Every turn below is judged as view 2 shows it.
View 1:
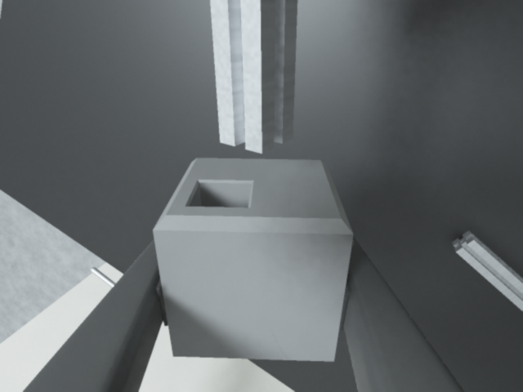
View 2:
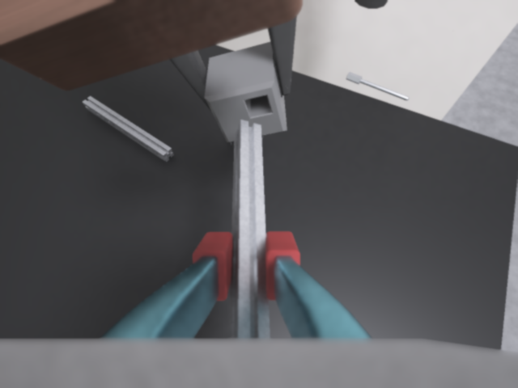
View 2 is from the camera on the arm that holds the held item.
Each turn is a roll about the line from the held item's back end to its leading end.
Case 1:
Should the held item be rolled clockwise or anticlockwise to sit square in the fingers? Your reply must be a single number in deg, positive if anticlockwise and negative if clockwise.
22
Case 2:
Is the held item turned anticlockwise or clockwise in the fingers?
Clockwise
